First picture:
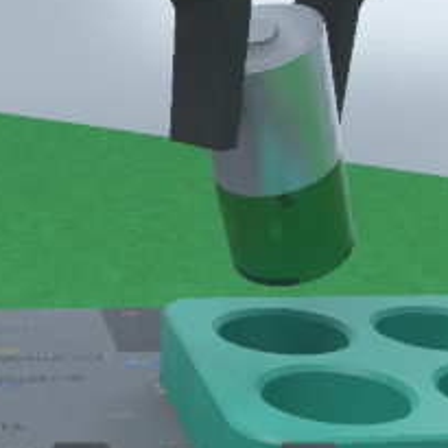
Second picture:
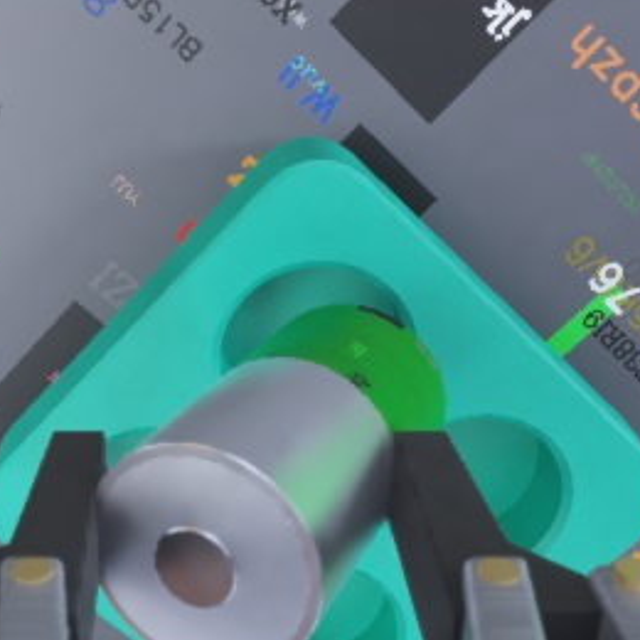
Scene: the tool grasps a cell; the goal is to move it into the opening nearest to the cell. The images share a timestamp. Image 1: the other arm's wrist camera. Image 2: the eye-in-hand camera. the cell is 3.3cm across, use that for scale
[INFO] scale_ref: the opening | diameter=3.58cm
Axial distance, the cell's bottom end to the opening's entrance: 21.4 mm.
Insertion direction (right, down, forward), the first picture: [-0.04, 0.91, 0.42]
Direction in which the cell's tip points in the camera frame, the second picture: [0.43, -0.38, 0.82]
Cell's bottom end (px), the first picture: (292, 248)
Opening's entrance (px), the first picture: (283, 330)
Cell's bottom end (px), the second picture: (350, 396)
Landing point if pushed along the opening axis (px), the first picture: (284, 325)
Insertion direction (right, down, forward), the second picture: [0.00, -0.44, 0.90]
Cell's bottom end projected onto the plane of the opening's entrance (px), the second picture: (336, 350)
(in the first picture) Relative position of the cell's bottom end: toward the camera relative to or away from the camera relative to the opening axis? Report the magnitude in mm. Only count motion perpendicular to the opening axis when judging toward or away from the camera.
Away, 4.5 mm
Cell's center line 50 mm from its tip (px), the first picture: (261, 79)
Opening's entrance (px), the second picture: (314, 361)
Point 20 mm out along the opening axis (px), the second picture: (325, 404)
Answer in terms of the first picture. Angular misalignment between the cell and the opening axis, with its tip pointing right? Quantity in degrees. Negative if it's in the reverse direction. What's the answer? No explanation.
13
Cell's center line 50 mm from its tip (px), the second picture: (233, 526)
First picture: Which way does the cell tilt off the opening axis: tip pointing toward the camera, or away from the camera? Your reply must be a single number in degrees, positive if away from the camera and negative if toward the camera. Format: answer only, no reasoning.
22
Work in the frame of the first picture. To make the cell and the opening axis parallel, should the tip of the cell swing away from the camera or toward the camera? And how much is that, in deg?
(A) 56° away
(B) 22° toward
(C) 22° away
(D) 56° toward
B
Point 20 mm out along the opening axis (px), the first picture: (290, 258)
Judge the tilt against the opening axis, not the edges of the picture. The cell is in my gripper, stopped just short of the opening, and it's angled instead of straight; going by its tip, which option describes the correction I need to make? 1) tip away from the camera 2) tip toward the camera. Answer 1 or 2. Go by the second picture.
2
